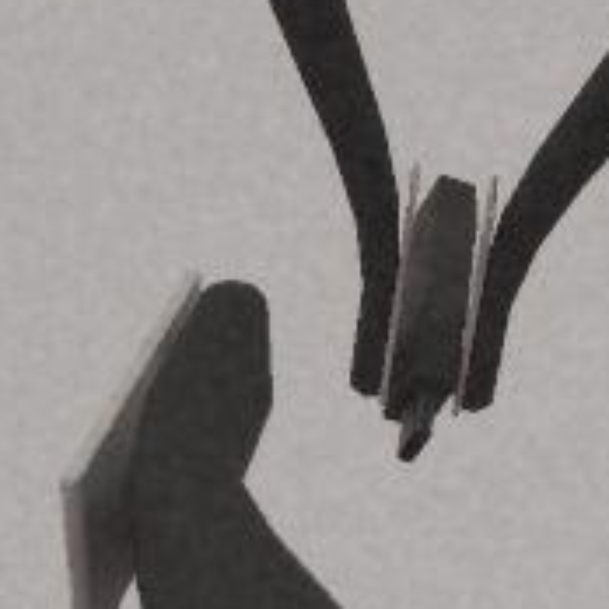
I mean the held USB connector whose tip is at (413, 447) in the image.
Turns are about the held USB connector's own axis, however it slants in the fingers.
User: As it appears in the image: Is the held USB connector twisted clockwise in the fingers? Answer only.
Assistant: Yes
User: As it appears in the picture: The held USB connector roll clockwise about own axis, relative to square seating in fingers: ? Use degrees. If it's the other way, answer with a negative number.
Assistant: 15
